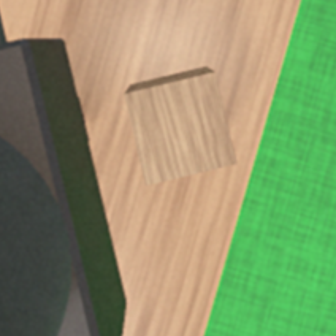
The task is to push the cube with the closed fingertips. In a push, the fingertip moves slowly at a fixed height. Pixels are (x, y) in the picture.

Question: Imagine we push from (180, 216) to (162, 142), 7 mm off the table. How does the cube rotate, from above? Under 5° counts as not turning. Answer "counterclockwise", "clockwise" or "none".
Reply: clockwise
